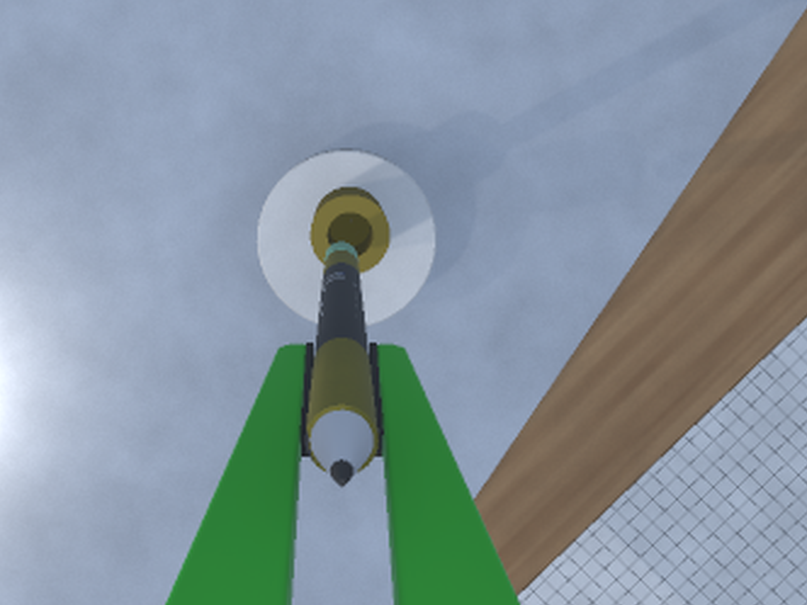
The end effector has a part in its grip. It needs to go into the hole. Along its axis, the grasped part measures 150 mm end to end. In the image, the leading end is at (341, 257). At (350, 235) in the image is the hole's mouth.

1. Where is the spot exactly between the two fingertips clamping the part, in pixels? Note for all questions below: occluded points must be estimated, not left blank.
(341, 354)
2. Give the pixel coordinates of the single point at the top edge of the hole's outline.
(350, 212)
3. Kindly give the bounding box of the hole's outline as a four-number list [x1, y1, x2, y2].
[327, 212, 373, 257]
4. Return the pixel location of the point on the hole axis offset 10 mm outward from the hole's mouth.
(350, 239)
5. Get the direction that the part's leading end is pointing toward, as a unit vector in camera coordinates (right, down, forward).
[0.03, -0.08, 1.00]
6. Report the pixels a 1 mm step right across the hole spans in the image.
3.2
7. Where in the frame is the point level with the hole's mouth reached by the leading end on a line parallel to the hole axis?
(341, 251)
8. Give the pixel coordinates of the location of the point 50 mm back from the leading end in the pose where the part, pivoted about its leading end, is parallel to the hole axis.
(341, 292)
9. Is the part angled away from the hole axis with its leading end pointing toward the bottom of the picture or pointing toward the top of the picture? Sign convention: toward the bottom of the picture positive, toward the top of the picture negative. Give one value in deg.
-0.7
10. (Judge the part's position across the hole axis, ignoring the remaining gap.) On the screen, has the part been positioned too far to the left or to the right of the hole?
It has been positioned too far to the left.
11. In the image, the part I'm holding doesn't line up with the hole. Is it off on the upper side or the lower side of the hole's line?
lower
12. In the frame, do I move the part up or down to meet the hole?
up
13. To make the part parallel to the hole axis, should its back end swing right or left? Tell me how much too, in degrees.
0.0°
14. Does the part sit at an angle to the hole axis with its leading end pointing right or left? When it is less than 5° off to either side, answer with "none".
none
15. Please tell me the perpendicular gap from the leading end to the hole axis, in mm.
6 mm
